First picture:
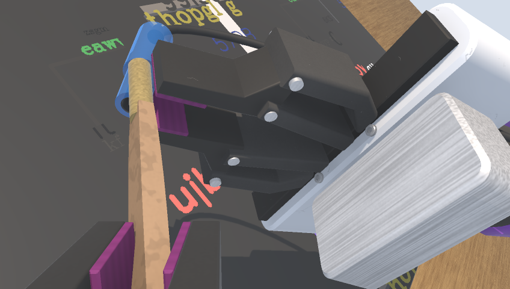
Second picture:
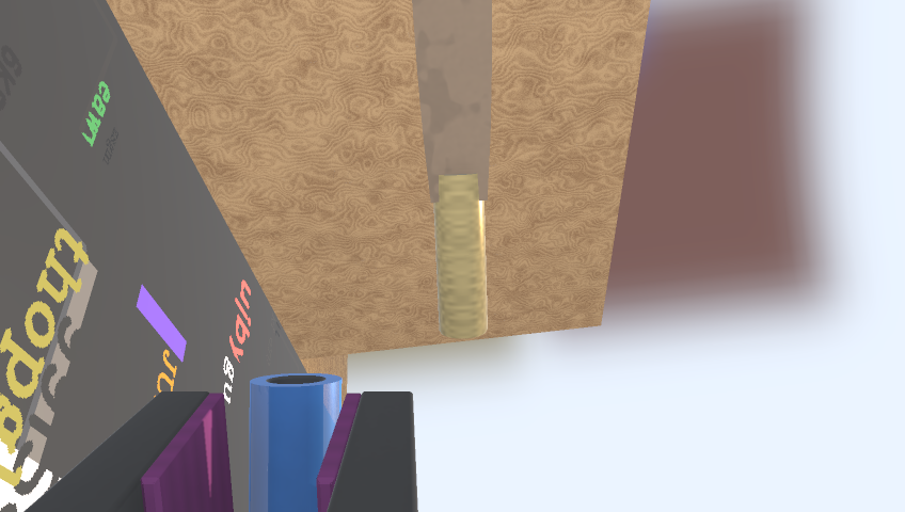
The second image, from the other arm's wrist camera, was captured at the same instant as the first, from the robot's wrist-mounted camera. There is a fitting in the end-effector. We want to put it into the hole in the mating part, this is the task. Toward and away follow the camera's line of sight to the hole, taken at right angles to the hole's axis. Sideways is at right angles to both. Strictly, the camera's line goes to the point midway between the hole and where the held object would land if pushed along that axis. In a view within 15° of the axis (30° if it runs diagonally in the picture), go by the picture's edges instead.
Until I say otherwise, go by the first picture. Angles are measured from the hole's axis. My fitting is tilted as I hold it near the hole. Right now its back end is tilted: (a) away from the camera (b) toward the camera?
a
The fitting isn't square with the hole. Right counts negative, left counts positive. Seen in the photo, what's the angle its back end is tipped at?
-15°
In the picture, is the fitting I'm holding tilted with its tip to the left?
Yes
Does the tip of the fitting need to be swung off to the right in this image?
Yes.
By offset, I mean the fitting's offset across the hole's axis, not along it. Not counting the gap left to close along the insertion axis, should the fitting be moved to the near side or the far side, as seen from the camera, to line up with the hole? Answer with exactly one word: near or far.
far
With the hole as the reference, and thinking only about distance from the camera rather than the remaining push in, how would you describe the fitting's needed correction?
Further from the camera
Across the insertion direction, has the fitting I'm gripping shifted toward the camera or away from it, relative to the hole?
It has shifted toward the camera.
